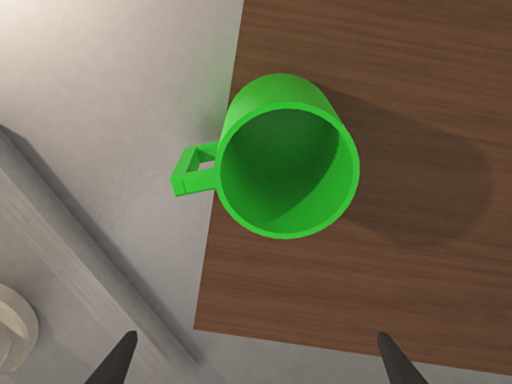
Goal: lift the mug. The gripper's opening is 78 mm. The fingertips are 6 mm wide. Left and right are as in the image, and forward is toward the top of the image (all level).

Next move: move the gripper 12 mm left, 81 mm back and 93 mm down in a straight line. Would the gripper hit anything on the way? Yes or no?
No
